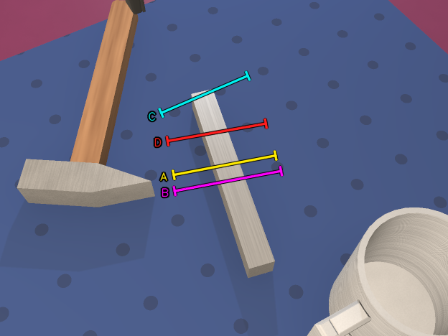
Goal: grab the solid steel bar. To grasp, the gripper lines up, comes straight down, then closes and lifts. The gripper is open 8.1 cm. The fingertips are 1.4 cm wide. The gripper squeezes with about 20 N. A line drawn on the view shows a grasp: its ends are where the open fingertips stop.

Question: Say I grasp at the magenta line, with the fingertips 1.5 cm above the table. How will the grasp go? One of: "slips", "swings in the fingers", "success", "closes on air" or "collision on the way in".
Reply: success
